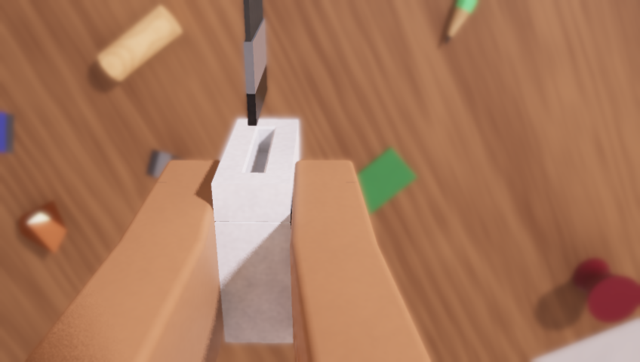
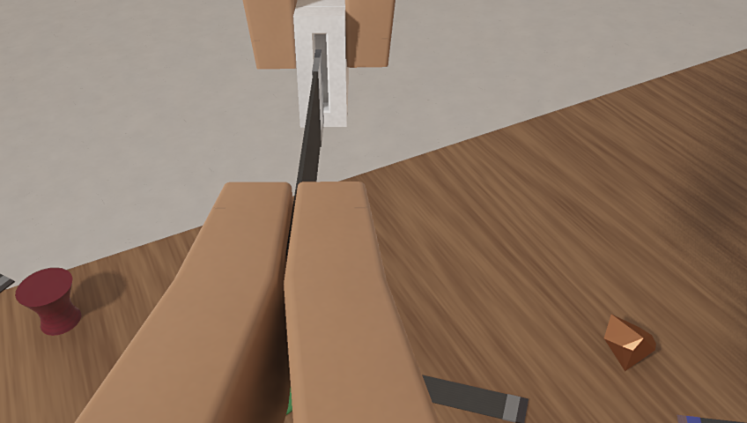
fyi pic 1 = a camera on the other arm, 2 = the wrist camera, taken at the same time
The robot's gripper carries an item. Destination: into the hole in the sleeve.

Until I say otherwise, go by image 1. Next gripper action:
It's lined up and straight, so slide it straight in.
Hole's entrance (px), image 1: [260, 147]
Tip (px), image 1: [258, 106]
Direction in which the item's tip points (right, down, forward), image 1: [0.00, 0.90, 0.44]
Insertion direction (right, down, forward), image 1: [0.00, 0.90, 0.44]
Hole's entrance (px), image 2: [321, 74]
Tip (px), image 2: [319, 86]
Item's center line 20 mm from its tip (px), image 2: [313, 138]
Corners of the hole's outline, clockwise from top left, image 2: [313, 34], [326, 34], [328, 111], [316, 111]
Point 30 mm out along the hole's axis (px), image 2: [311, 151]
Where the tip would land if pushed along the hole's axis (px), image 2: [321, 74]
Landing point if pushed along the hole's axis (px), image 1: [260, 147]

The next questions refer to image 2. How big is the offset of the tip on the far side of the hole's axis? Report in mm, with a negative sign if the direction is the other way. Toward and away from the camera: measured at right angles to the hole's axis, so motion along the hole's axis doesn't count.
0

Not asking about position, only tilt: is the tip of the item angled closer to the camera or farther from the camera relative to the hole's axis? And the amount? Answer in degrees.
0 degrees
